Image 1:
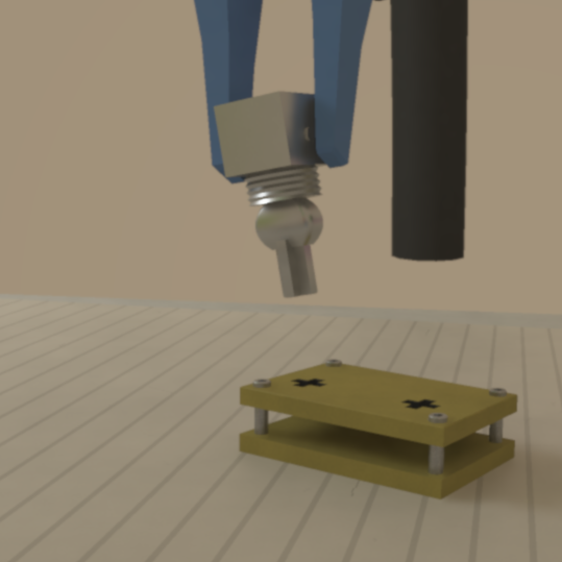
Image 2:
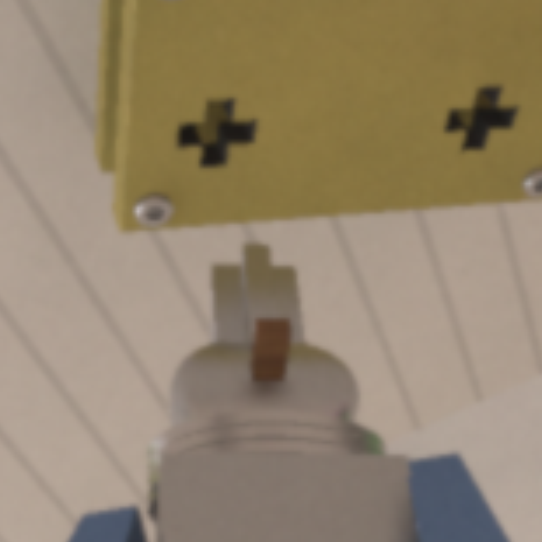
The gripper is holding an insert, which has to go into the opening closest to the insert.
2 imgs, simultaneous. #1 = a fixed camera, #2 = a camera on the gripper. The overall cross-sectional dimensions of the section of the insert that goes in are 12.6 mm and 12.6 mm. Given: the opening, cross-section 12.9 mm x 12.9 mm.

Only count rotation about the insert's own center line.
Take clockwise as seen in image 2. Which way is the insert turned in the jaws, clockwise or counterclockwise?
clockwise
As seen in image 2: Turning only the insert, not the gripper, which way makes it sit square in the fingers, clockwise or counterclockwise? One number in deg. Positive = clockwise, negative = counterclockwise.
-15.4
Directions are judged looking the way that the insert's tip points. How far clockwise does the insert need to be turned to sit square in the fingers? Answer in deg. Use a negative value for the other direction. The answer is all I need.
-15.4
